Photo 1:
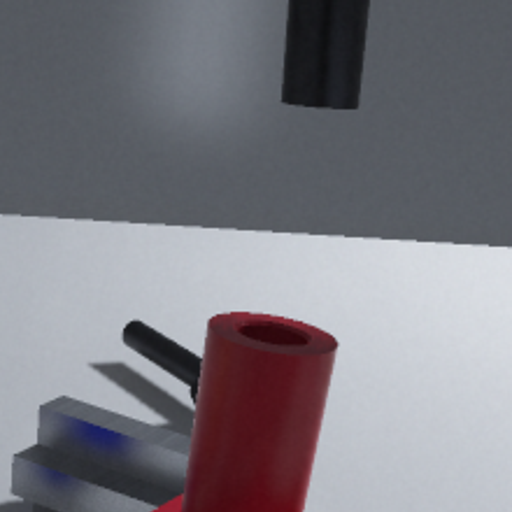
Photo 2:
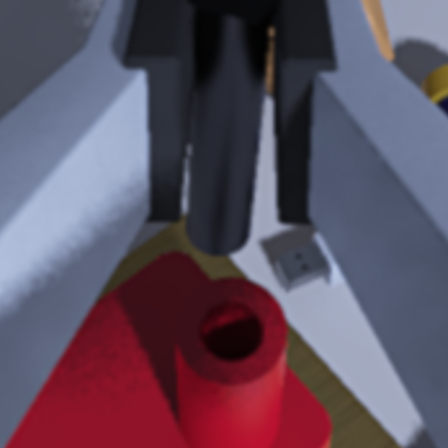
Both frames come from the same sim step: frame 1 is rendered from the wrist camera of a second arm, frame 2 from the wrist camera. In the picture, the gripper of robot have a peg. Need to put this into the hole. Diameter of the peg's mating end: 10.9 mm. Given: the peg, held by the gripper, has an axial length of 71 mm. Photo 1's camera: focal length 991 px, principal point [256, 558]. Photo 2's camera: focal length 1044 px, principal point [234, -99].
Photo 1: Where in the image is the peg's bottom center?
[319, 105]

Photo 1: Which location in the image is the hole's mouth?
[273, 332]

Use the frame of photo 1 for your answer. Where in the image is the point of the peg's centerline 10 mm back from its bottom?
[327, 23]

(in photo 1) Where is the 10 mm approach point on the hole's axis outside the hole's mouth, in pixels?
[284, 268]

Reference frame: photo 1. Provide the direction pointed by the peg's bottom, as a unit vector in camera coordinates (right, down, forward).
[-0.07, 0.88, 0.48]

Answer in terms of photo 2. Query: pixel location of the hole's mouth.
[231, 328]

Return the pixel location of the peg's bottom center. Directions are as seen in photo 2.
[218, 228]

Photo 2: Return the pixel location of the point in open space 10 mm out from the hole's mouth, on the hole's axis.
[232, 301]

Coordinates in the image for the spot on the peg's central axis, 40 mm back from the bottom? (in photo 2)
[231, 51]

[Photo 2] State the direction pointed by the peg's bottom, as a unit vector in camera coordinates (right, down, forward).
[-0.05, 0.81, 0.59]

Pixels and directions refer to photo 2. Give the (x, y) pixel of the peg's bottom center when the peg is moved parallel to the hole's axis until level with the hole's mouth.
[217, 327]

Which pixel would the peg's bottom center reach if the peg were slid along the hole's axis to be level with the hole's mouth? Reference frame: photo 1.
[278, 338]

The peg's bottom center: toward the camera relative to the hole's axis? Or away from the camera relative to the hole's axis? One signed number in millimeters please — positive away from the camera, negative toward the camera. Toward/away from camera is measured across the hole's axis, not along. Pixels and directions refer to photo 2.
+0.1

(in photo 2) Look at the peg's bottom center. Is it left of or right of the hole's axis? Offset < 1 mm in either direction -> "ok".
left

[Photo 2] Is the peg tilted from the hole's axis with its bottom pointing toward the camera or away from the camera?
toward

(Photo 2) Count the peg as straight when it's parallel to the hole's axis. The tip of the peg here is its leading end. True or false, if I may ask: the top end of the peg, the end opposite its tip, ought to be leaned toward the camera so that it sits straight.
True

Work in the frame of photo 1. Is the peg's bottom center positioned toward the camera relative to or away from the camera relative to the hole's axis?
toward

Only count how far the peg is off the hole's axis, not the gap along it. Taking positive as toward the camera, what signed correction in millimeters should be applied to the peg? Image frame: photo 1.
-2.4 mm
